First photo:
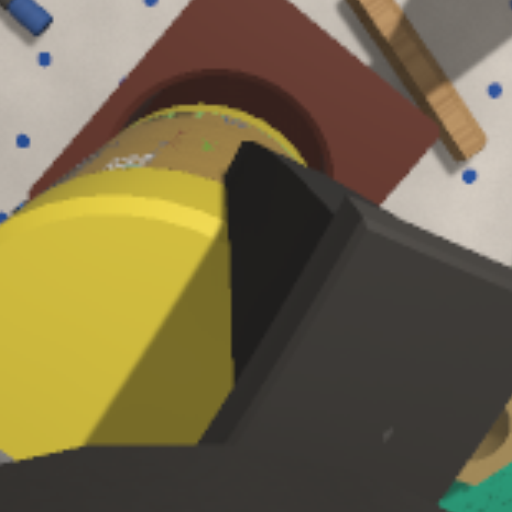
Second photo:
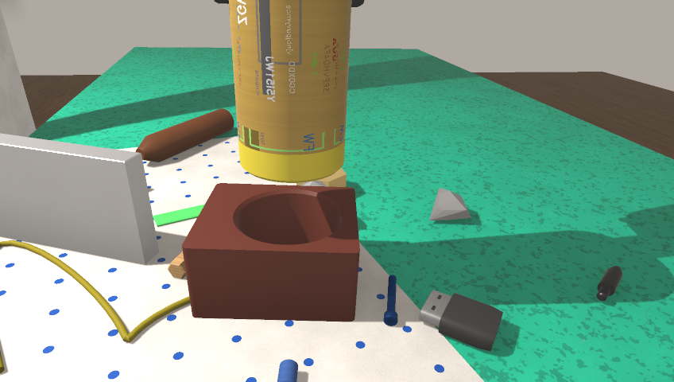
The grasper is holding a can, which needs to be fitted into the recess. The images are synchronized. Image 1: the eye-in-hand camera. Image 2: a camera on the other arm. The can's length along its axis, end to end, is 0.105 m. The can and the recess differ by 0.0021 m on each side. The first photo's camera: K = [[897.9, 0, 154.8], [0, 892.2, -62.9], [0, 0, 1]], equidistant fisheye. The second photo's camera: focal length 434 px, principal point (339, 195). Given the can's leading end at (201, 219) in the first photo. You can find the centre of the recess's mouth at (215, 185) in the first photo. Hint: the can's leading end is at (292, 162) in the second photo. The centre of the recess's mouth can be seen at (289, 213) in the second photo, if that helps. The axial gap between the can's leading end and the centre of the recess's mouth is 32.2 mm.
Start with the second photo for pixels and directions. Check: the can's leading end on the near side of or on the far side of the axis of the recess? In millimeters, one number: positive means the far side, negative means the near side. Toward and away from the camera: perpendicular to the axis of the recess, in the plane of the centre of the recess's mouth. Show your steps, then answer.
The second photo: leading end at (292, 162), recess at (289, 213)
The first photo: leading end at (201, 219), recess at (215, 185)
Let g be the gap along the axis, d the offset away from the second photo's camera, and s the offset to the right in the second photo
s ≈ 1.9 mm
In the second photo it looks 28.3 mm out along the axis: 0.87 g + 0.49 d = 28.3
In the first photo it looks 0.1 mm across the axis (right is positive): 0.98 d - 0.22 s = 0.1
Solving: g = 32.2 mm, d = 0.5 mm
So: 0.5
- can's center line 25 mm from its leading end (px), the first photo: (189, 246)
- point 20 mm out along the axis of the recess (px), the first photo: (208, 200)
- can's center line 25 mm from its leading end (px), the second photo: (292, 118)
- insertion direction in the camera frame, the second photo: [-0.04, 0.89, 0.46]
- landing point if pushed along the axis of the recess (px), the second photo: (293, 213)
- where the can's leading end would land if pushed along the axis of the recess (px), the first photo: (212, 191)
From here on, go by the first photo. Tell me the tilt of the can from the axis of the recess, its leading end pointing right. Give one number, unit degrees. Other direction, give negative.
0
